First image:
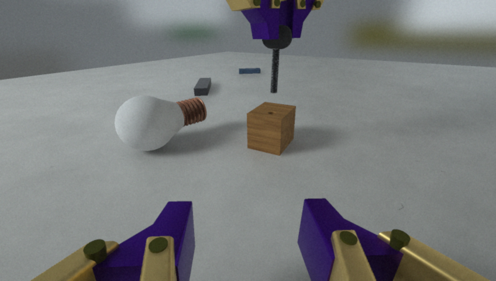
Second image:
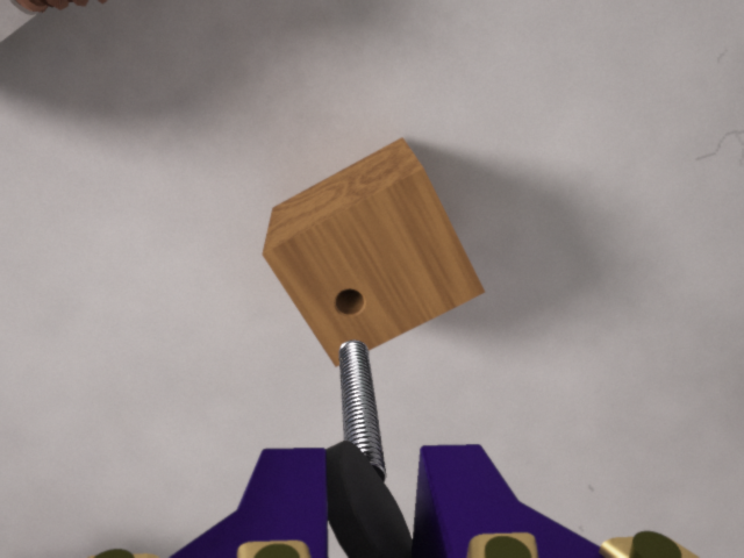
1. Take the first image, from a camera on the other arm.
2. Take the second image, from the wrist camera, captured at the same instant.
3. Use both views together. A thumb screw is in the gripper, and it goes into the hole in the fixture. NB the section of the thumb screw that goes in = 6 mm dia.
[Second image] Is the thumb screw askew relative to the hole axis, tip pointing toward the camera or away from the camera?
Toward
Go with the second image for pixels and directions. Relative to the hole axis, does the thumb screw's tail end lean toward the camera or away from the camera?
Away
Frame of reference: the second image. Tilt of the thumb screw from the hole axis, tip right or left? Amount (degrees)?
0.3° right
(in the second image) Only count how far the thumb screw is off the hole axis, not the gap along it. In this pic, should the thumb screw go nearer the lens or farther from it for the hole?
Nearer
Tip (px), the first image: (273, 92)
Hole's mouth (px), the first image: (271, 112)
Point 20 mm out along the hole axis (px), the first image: (272, 90)
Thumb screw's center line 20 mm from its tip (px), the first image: (275, 67)
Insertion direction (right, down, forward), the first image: [0.02, 0.90, 0.44]
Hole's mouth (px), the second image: (349, 302)
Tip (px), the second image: (353, 351)
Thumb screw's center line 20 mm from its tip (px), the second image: (360, 417)
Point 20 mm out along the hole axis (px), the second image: (355, 348)
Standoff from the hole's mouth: 18.4 mm
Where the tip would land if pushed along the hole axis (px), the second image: (349, 310)
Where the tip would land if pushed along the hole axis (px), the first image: (273, 113)
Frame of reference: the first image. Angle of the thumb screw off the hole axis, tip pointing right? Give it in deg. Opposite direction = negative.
-1.4
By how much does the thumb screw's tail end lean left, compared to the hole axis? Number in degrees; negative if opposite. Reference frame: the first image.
-1.4
